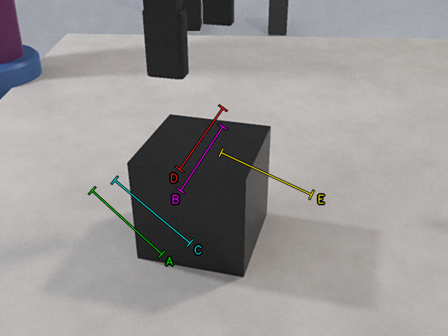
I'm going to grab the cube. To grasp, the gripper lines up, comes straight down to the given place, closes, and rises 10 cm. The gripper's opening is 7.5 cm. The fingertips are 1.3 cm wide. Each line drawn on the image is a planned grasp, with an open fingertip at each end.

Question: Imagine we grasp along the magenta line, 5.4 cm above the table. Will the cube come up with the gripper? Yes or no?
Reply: Yes
